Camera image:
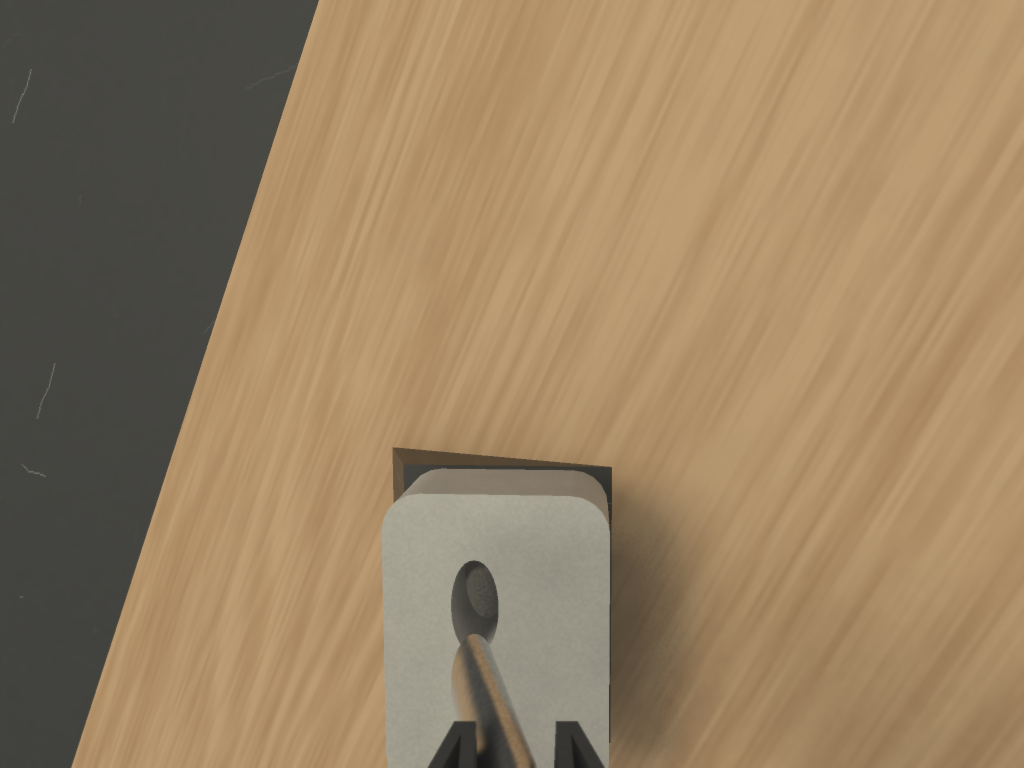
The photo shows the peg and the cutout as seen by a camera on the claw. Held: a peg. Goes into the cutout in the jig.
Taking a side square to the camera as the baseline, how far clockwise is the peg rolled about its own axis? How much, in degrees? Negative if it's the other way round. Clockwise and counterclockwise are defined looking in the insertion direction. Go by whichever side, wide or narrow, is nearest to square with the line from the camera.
+16
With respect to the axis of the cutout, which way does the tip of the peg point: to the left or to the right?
Left
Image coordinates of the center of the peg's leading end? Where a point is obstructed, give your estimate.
(473, 681)
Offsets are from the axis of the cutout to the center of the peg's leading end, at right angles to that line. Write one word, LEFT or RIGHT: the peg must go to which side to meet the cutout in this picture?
LEFT
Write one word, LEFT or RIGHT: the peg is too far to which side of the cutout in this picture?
RIGHT
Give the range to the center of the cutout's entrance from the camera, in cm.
17.3 cm
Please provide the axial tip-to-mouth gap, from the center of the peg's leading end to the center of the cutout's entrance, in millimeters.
29.6 mm
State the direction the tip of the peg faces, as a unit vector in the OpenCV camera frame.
[-0.21, -0.18, 0.96]
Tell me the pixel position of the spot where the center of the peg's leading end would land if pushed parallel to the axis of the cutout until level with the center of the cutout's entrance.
(494, 613)
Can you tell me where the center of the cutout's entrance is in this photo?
(474, 607)
